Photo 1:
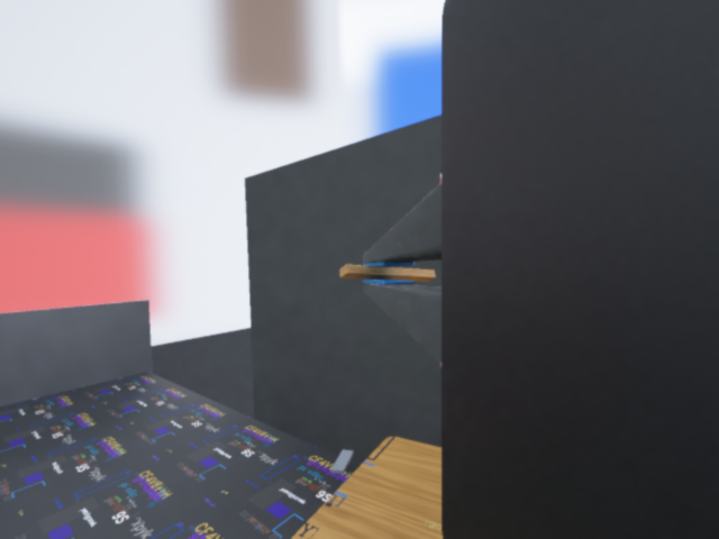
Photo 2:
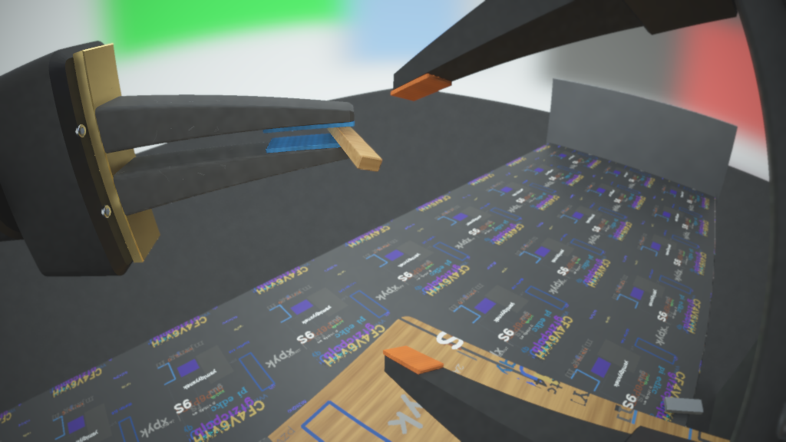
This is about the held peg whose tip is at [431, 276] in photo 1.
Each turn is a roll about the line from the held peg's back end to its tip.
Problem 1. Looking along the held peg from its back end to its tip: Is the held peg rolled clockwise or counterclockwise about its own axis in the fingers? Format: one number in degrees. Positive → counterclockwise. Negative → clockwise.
19
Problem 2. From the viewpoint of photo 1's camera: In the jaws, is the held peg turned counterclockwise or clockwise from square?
Counterclockwise
